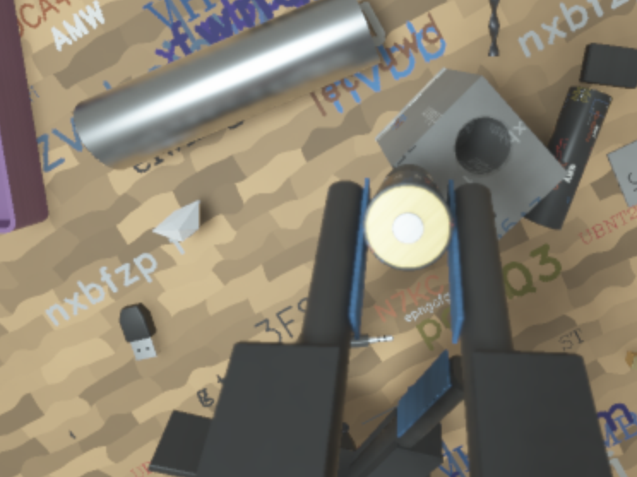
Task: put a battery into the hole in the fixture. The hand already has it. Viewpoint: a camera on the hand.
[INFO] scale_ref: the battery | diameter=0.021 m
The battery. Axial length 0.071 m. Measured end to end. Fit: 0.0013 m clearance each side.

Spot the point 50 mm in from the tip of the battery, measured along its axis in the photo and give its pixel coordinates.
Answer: (408, 212)
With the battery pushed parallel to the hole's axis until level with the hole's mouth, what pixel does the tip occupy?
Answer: (406, 187)
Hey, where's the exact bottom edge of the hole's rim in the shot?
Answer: (482, 175)
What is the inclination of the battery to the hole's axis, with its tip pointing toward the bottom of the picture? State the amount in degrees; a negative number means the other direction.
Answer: 12
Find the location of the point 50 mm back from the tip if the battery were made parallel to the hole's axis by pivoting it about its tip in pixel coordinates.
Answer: (442, 246)
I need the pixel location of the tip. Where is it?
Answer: (408, 190)
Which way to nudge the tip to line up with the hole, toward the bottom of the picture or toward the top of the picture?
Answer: Up
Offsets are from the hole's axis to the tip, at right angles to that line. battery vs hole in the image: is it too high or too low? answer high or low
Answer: low
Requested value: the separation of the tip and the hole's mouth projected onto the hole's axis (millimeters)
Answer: 4.5 mm
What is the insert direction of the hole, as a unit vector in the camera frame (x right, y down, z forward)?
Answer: [-0.15, -0.31, 0.94]
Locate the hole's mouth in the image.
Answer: (483, 146)
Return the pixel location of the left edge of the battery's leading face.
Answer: (382, 191)
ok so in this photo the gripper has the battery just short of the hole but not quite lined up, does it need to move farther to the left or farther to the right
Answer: farther to the right
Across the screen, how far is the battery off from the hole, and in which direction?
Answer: 31.2 mm to the left
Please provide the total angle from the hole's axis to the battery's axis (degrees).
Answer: 16°
